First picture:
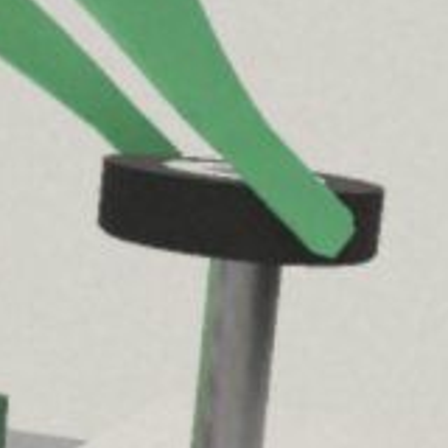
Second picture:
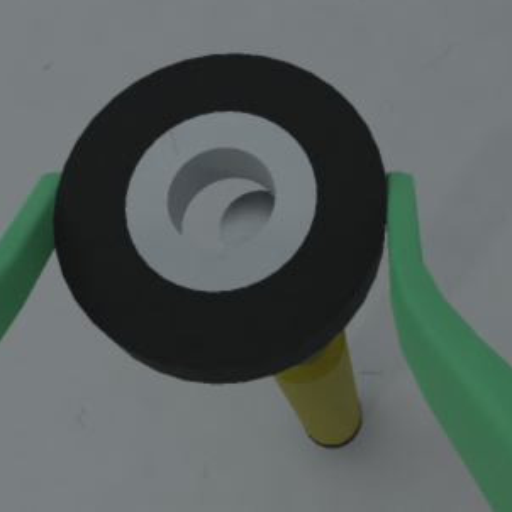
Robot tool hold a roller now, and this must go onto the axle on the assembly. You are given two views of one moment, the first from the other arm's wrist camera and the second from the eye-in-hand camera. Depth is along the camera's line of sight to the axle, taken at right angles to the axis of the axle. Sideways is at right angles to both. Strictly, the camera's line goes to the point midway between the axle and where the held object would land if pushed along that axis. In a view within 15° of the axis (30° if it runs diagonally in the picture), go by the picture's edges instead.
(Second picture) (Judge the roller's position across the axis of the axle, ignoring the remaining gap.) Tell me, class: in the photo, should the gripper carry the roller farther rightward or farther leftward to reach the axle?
It should carry it farther rightward.

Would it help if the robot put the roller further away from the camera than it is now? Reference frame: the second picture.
No

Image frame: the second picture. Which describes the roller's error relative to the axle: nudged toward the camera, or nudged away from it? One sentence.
It's nudged away from the camera.
